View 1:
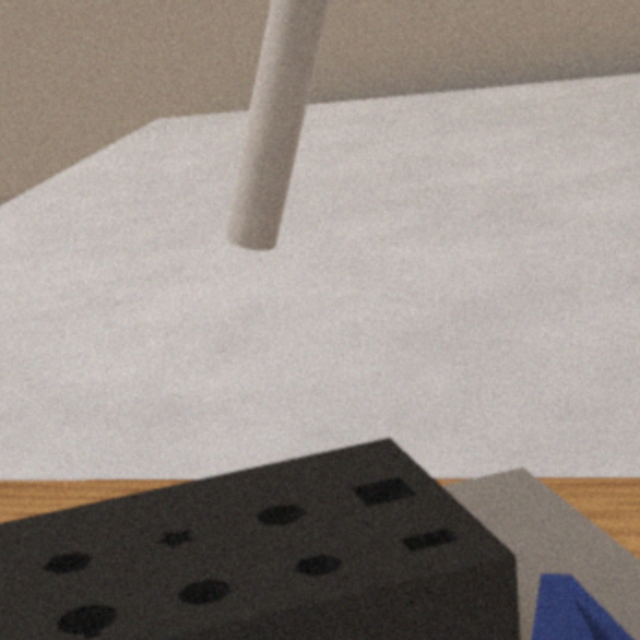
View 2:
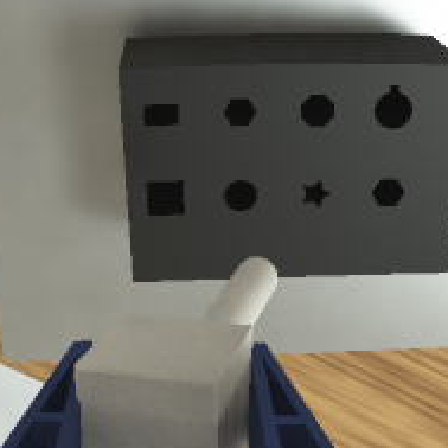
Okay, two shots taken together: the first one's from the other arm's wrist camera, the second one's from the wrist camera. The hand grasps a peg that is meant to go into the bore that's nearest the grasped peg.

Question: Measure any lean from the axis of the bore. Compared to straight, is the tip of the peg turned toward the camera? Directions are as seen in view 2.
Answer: No
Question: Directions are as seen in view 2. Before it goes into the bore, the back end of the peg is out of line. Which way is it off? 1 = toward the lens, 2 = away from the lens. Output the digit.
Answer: 1
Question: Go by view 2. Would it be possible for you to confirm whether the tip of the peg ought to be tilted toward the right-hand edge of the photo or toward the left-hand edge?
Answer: It ought to be tilted toward the left-hand edge.
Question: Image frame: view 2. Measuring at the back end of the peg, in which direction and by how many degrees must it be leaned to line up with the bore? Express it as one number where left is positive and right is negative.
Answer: -14°
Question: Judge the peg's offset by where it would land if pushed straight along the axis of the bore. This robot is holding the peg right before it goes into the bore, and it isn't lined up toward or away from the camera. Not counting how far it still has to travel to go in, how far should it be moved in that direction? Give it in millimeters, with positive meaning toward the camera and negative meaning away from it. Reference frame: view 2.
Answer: -3.9 mm
